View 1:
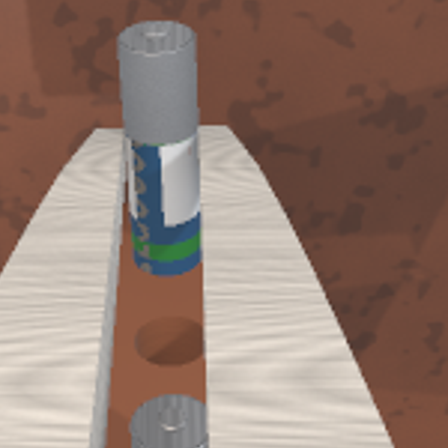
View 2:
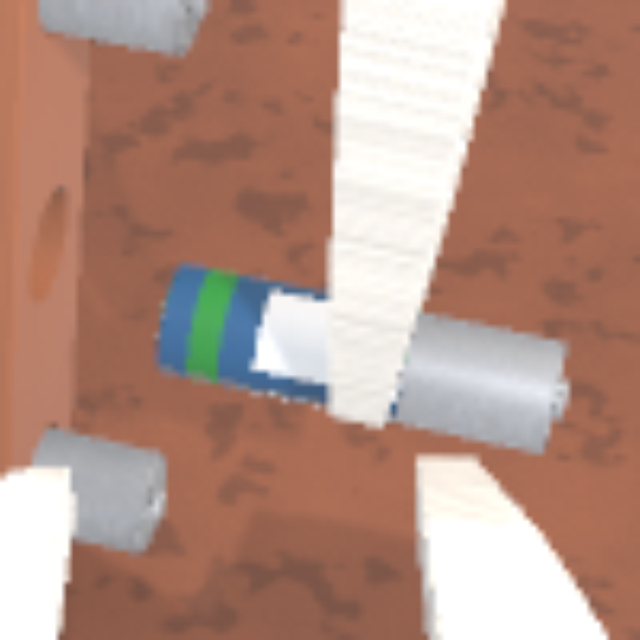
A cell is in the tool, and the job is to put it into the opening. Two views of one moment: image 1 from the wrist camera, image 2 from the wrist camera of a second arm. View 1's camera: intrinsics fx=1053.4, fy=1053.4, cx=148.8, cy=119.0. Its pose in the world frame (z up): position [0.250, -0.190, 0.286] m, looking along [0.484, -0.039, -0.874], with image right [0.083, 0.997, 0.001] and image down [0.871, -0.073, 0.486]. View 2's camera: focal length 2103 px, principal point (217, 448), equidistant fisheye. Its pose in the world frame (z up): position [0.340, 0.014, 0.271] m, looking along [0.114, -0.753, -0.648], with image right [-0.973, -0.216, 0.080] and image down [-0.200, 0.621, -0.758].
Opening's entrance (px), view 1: (171, 340)
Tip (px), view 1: (167, 255)
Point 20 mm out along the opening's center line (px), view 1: (167, 262)
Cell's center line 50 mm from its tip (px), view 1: (156, 35)
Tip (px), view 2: (170, 317)
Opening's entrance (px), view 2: (49, 245)
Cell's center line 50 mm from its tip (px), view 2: (555, 398)
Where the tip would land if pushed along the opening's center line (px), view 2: (47, 289)
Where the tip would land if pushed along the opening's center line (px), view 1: (170, 318)

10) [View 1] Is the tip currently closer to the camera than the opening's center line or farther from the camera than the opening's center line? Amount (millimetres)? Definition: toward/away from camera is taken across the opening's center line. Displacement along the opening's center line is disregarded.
Farther, 7 mm
